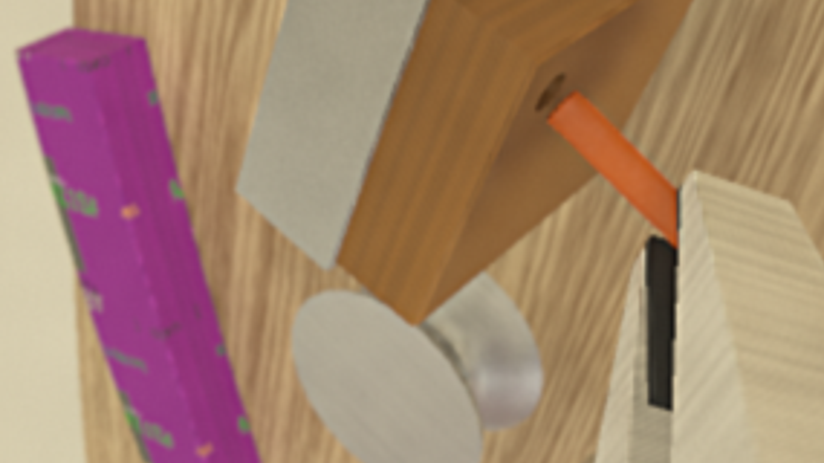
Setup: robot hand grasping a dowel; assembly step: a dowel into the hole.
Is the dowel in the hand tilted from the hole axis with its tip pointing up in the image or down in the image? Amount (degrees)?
7.8° up
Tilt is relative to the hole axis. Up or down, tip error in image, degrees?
Up 7.8°
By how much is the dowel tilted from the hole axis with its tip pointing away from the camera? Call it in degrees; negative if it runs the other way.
-11.8
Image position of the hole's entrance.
(550, 92)
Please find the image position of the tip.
(560, 104)
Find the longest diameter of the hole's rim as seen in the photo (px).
47
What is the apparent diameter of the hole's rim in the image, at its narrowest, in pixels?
12
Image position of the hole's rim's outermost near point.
(545, 88)
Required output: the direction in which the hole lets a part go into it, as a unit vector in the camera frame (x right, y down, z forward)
[-0.79, -0.57, 0.22]
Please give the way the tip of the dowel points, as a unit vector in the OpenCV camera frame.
[-0.71, -0.70, 0.03]
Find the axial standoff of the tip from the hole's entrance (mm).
2.0
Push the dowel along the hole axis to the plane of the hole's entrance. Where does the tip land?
(549, 95)
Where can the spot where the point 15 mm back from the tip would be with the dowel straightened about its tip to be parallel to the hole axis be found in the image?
(651, 172)
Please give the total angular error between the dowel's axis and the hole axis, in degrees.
14.2
